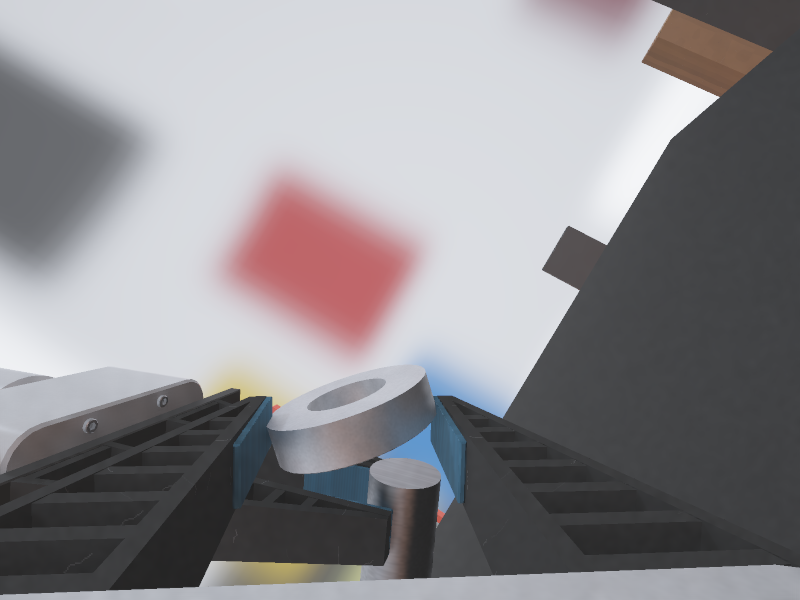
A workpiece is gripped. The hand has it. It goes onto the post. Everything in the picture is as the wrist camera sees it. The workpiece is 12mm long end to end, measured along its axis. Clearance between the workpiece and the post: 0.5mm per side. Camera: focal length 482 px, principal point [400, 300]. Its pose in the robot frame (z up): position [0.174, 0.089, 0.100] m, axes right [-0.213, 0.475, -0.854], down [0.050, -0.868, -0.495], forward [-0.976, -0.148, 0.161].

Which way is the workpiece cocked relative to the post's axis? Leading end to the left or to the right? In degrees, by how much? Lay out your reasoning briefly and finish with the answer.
Leading end at [358, 432]
10 mm back along its center line: [348, 400]
If it were straight, that would be at [361, 398]
The difference has a component of 12.7 px to the left
At about 3.4 px/mm, that's 12.7 / 3.4 = 3.7 mm
Its tail end leans asin(3.7 / 10) = 22° that way, so its leading end points to the right
=> right, 22°

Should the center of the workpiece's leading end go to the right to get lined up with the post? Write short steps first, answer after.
Leading end at [358, 432], post at [405, 472]
Gap along the axis ≈ 16.0 mm
Pushed straight on, it lands at [354, 484]
Its miss has a component of 49.6 px to the left
Scale that way ≈ 3.22 px/mm
Offset = 49.6 / 3.22 = 15.4 mm
=> yes

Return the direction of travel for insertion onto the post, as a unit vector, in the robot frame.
[0.00, -0.91, -0.40]

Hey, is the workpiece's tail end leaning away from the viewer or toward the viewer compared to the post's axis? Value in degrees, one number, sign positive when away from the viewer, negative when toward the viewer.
-1

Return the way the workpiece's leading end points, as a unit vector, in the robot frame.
[-0.09, -0.70, -0.71]

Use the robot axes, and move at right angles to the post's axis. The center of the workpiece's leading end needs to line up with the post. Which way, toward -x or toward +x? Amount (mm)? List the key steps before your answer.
Move to the right ≈ 15.4 mm, along [-0.21, 0.39, -0.89]
Move away from the viewer ≈ 11.6 mm, along [-0.98, -0.09, 0.20]
x: 15.4 × -0.21 + 11.6 × -0.98 = -14.6 mm
=> -x, 14.6 mm

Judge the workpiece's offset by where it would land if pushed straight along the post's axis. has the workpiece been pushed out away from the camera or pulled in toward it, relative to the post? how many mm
pulled in toward the camera, 11.6 mm

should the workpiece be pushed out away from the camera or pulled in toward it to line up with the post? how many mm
pushed out away from the camera, 11.6 mm

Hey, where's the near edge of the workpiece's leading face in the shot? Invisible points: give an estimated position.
[351, 466]

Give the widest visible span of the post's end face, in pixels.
72 px

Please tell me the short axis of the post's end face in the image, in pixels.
30 px

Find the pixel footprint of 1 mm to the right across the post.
3.1

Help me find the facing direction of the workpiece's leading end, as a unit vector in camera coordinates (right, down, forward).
[0.29, 0.95, 0.08]

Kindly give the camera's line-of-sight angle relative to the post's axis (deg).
66°

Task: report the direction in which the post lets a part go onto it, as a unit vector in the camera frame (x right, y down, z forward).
[-0.09, 0.99, 0.07]

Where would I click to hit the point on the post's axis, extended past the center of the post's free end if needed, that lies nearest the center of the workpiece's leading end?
[409, 423]
